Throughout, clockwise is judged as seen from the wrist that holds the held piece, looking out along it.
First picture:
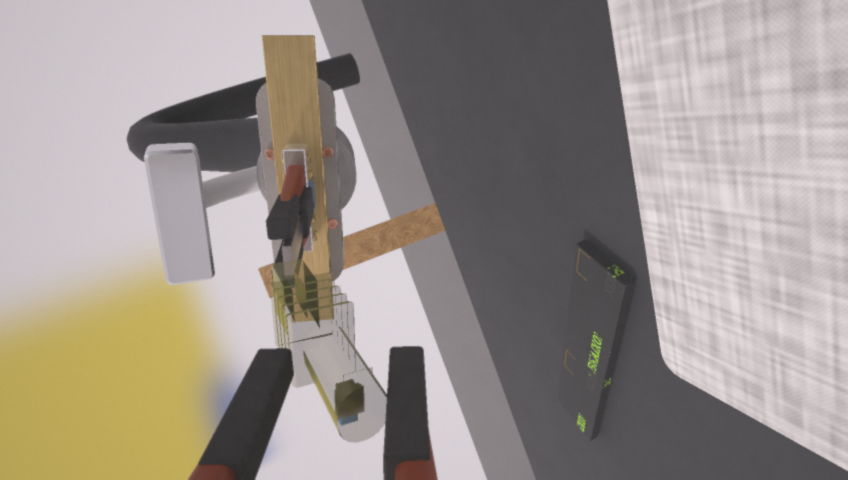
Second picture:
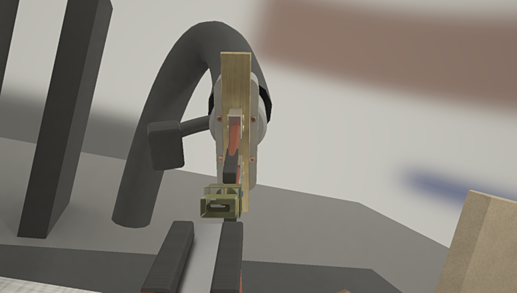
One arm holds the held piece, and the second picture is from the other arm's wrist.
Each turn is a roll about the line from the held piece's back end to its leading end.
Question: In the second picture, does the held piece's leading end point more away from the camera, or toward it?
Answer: toward
